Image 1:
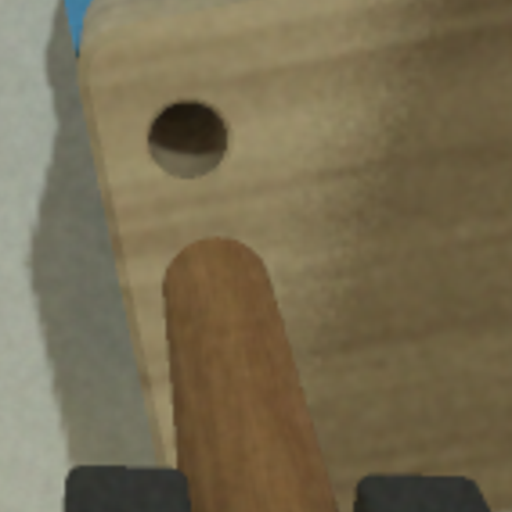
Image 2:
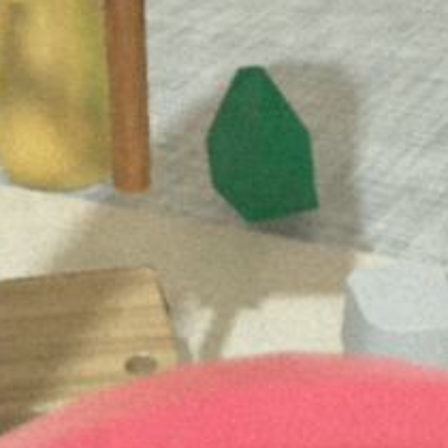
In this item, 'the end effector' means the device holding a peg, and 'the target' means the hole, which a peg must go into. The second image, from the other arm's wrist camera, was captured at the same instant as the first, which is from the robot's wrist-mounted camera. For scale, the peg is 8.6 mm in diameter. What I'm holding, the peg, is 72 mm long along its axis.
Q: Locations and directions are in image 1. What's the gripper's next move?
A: It's lined up and straight, so push it straight in.
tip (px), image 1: (216, 288)
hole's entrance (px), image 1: (188, 141)
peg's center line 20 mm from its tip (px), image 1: (233, 380)
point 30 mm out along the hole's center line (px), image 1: (202, 214)
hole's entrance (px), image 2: (141, 363)
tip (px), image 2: (132, 184)
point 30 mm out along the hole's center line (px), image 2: (136, 266)
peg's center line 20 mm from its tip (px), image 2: (128, 100)
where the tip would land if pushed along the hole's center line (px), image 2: (141, 363)
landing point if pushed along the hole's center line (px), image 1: (188, 141)
